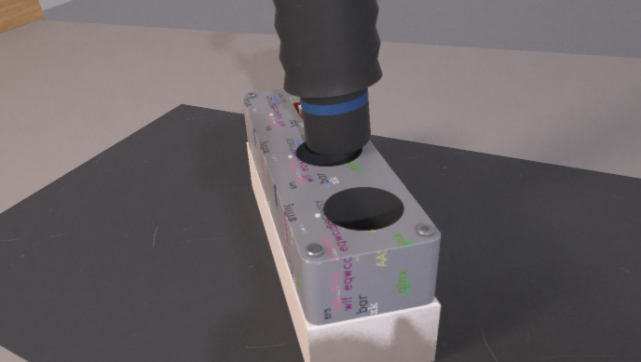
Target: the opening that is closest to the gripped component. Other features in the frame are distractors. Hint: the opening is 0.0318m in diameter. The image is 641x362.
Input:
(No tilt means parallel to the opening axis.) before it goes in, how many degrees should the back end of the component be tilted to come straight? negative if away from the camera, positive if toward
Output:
+2°
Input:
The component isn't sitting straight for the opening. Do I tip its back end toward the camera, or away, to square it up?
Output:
Toward
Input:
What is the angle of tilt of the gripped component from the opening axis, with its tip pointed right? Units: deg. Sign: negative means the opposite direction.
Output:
4
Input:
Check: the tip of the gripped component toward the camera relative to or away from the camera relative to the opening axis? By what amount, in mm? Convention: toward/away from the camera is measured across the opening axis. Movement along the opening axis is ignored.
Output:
4 mm away
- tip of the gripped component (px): (338, 141)
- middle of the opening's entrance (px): (328, 150)
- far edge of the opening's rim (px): (328, 135)
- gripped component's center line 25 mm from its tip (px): (333, 91)
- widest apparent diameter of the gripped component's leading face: 62 px
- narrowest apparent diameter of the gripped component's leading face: 25 px
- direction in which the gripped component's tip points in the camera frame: [0.17, 0.84, 0.52]
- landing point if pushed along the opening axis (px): (338, 146)
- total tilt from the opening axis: 5 degrees
